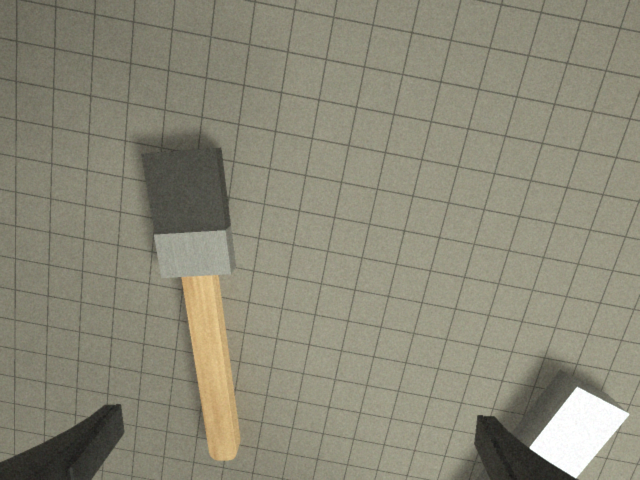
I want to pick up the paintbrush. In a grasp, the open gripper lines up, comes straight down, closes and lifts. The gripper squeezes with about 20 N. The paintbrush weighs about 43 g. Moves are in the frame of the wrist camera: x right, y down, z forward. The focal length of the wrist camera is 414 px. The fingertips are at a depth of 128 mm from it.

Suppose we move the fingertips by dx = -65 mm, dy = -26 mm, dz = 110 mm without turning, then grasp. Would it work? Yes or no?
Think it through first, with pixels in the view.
Open fingertips: [101, 291] and [288, 295]
Their height above the table: 16 mm
Way in: clear.
Between the pads: nothing. They close 4 mm short of it.
Answer: No
